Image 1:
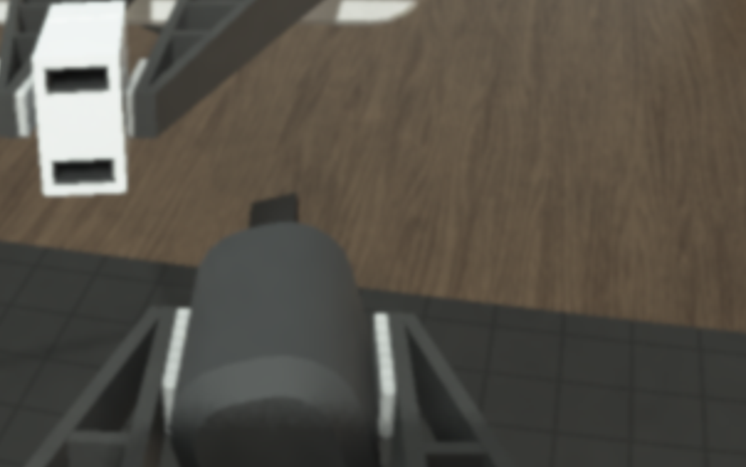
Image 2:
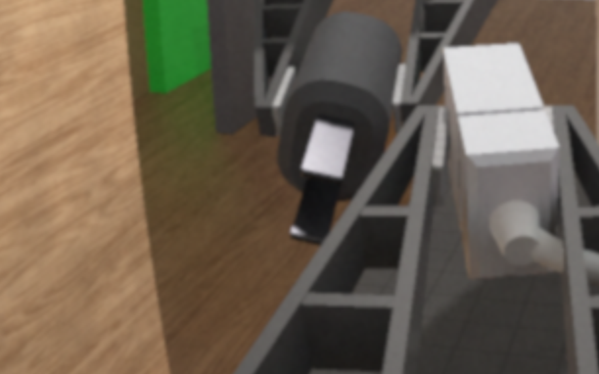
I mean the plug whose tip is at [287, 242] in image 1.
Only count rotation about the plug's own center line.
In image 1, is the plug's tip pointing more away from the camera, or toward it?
away
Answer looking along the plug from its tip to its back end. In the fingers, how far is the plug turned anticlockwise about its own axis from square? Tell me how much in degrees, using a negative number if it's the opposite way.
-16
